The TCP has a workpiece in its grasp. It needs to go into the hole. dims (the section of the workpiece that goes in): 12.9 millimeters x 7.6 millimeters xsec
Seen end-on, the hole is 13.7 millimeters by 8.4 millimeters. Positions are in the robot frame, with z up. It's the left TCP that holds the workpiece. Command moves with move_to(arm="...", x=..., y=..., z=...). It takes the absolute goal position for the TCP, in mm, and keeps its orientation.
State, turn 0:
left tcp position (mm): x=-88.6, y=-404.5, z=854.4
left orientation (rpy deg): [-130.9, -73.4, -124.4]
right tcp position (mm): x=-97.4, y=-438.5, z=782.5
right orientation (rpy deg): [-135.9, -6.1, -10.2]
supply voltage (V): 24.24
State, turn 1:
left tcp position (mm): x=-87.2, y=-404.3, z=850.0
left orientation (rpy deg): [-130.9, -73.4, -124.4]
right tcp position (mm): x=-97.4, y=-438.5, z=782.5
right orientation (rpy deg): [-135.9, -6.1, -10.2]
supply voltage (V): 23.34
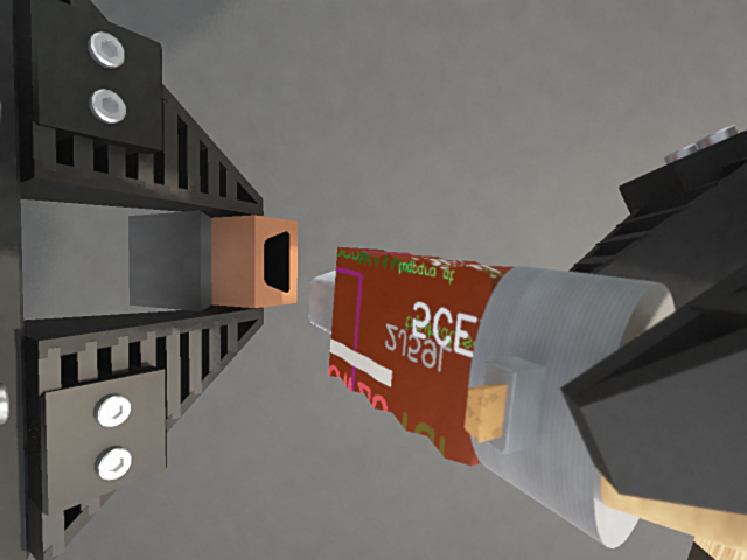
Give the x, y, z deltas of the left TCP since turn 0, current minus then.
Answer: x=1.4, y=0.2, z=-4.4
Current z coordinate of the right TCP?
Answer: 782.5
